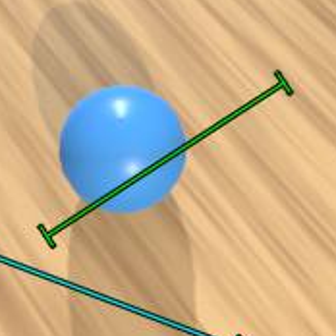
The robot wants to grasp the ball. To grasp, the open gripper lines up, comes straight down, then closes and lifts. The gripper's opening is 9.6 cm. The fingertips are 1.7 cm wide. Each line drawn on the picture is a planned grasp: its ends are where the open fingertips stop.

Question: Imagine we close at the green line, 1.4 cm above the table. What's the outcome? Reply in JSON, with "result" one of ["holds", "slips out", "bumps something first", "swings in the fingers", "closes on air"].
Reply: {"result": "holds"}
